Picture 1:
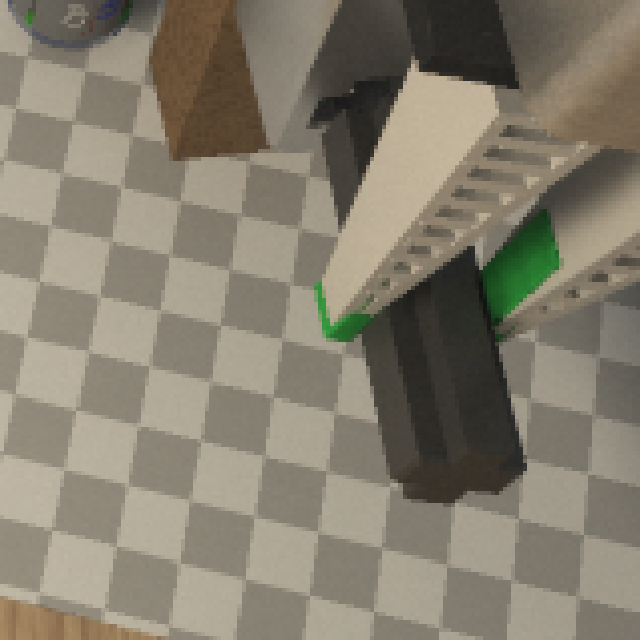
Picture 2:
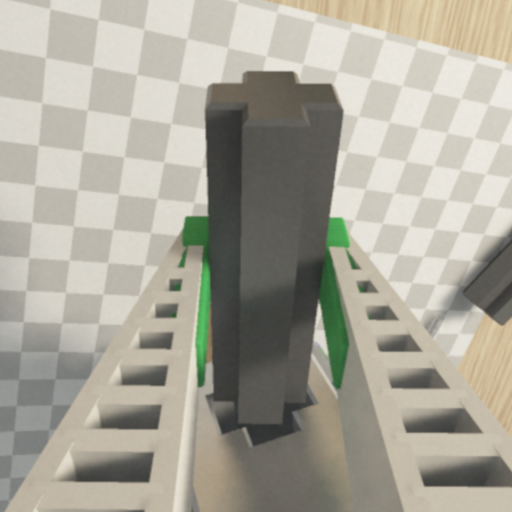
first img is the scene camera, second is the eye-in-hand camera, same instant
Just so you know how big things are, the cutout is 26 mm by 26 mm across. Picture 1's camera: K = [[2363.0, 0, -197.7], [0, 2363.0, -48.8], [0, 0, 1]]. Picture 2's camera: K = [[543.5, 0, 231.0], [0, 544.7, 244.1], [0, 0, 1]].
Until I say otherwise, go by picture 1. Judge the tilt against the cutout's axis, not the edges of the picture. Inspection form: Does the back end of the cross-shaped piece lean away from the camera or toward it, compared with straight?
The back end leans 9° toward the camera.

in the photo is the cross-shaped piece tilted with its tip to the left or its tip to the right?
right

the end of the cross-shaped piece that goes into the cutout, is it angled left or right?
right

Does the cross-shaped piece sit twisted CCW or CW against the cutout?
It sits twisted 17° CW.

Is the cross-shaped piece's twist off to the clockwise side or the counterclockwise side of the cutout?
clockwise
